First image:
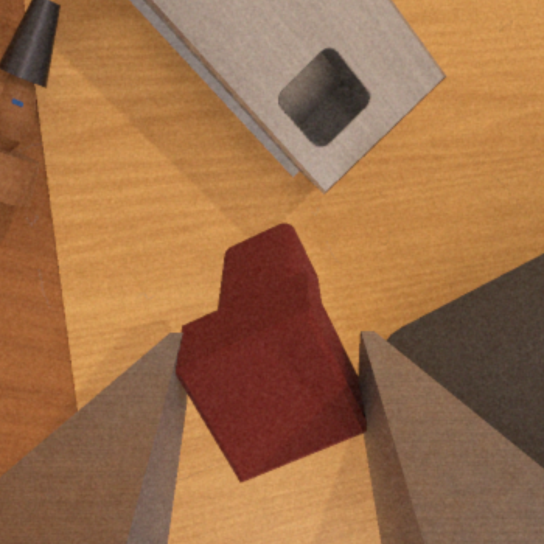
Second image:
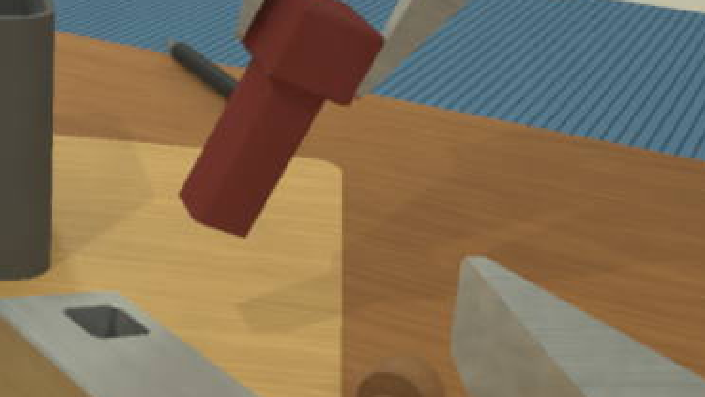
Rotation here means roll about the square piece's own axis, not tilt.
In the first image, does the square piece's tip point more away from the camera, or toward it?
away

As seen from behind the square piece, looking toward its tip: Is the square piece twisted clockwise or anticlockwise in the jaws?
anticlockwise

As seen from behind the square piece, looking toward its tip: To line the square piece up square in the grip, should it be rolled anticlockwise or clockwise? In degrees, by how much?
clockwise, 25.2°

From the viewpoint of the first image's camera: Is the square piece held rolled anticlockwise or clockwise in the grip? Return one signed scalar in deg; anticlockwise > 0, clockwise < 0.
25.2
